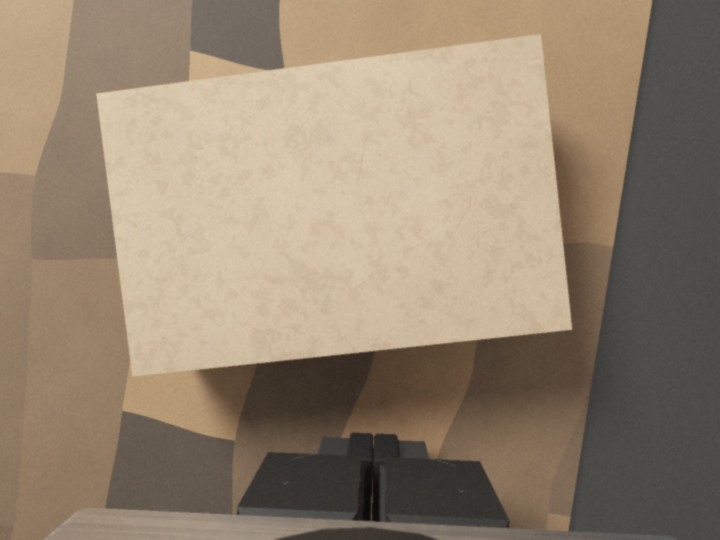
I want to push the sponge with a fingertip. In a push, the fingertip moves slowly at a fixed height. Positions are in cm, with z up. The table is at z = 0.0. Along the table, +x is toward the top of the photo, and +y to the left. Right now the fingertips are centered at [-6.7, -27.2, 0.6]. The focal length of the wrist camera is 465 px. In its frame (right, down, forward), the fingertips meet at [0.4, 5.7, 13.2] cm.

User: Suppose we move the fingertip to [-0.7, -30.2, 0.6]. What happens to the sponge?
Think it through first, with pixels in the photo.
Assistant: The push goes from [372, 471] to [481, 260].
In the photo, it goes mostly up.
The center of mass is at [336, 215]. Projected to the push's height, it's at [339, 218].
The push's line passes right of the center of mass.
Pushing up, right of the center of mass, turns it counterclockwise.
Answer: It slides, and turns counterclockwise by about 25° (seen from above).

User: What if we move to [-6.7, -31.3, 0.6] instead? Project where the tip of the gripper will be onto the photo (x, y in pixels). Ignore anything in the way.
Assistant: [517, 474]
